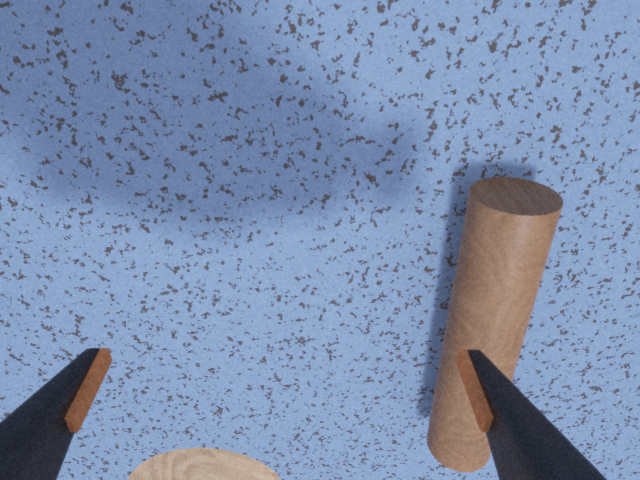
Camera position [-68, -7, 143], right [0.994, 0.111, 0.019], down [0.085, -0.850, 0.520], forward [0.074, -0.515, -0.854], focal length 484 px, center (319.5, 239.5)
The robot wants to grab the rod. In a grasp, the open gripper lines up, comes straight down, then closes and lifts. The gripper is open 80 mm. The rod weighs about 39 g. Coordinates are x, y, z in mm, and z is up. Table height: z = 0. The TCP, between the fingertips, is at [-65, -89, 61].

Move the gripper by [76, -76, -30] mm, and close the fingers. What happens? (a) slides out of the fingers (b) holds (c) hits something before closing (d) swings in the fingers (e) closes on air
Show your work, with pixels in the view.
Open fingertips: [368, 457] and [578, 457]
Their height above the table: 31 mm
Way in: clear.
Between the pads: nothing. They close 4 mm short of it.
Answer: e

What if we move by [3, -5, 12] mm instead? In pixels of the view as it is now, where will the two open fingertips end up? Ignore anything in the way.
[108, 412] and [479, 412]

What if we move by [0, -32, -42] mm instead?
[165, 334] and [400, 335]

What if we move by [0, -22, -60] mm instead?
[176, 279] and [398, 281]

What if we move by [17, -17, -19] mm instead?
[202, 353] and [480, 354]
